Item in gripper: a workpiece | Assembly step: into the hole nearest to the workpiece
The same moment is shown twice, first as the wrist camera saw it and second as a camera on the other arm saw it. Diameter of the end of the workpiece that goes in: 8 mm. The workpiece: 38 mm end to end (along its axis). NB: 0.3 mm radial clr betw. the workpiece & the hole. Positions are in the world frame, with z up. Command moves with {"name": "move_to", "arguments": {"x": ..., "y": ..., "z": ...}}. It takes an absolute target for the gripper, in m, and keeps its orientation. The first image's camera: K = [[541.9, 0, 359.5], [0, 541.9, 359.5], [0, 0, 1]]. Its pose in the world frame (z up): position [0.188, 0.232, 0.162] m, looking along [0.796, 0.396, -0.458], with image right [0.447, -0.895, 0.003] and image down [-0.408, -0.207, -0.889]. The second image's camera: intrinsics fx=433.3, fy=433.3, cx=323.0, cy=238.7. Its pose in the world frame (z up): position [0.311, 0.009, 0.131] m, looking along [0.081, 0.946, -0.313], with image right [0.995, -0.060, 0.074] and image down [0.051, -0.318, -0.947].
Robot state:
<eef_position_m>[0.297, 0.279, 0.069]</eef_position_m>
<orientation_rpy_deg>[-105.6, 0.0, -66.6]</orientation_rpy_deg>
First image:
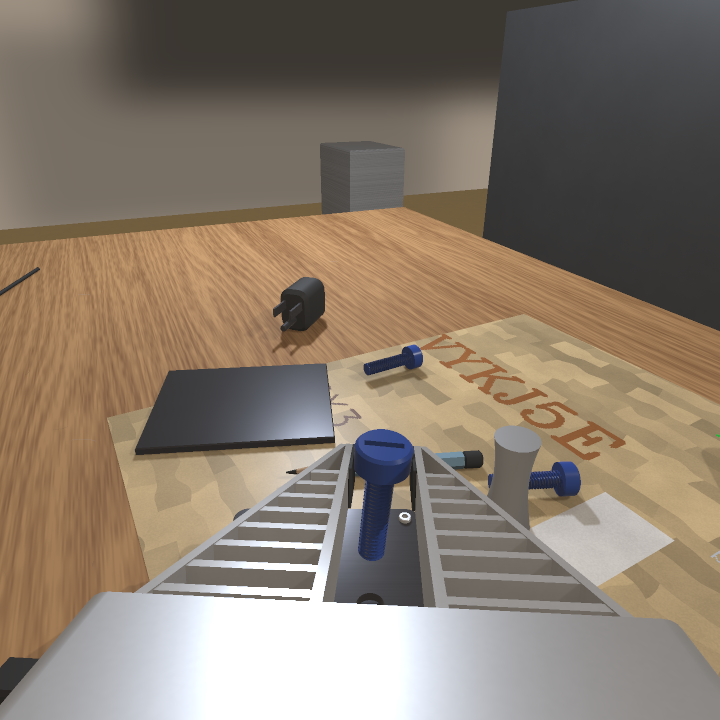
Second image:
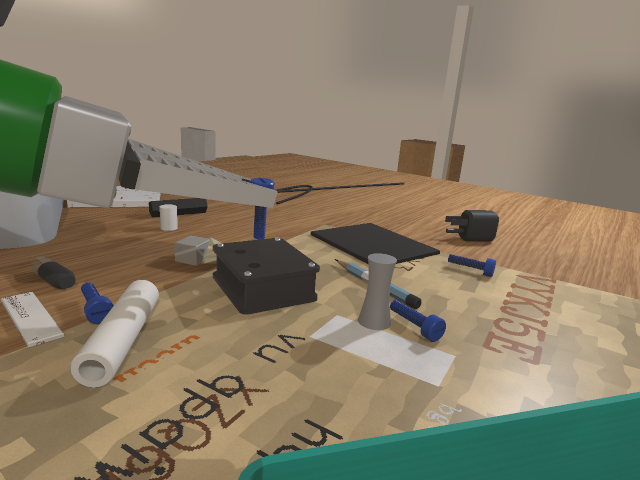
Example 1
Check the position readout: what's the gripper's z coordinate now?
0.069 m
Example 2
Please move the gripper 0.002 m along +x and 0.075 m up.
{"name": "move_to", "arguments": {"x": 0.299, "y": 0.279, "z": 0.144}}
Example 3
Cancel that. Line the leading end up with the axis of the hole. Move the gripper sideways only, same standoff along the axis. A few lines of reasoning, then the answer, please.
Now at [0.297, 0.279, 0.069]
Move by [-0.002, -0.001, 0.000]
x: 0.297 - 0.002 = 0.295
y: 0.279 - 0.001 = 0.278
z: 0.069 + 0.000 = 0.069
Answer: {"name": "move_to", "arguments": {"x": 0.295, "y": 0.278, "z": 0.069}}
